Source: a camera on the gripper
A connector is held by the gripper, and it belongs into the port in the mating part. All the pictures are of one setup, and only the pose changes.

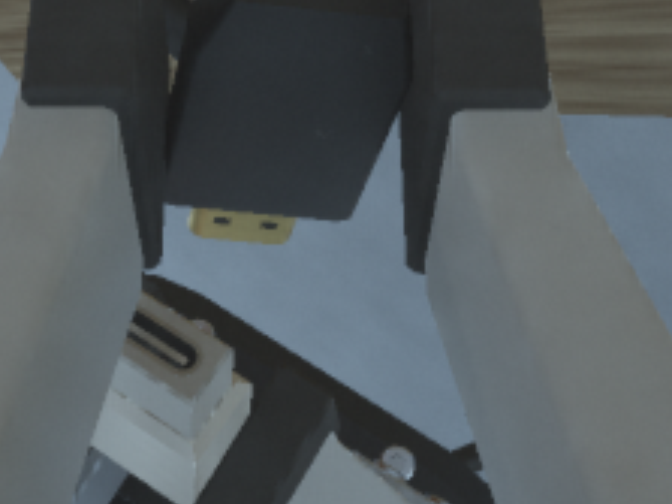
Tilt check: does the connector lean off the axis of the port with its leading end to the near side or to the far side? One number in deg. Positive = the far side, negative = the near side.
+1

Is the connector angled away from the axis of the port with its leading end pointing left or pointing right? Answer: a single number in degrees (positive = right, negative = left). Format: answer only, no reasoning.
-7

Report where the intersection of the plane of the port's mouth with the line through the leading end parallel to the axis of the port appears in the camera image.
(229, 383)

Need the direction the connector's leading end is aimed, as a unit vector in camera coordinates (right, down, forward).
[-0.14, 0.61, 0.78]

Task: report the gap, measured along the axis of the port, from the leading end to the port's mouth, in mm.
29.3 mm

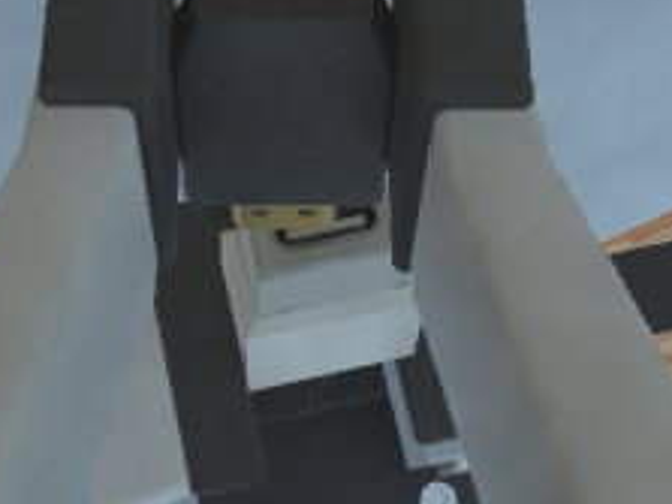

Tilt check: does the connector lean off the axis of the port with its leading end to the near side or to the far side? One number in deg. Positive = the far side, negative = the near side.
-1

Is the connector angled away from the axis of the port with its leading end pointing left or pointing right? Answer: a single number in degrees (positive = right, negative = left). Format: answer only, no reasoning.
+1

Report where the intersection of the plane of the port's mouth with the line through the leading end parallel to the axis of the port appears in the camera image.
(282, 231)

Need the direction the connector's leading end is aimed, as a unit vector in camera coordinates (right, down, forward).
[0.04, 0.58, 0.82]

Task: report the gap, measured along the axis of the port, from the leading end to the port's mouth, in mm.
3.1 mm
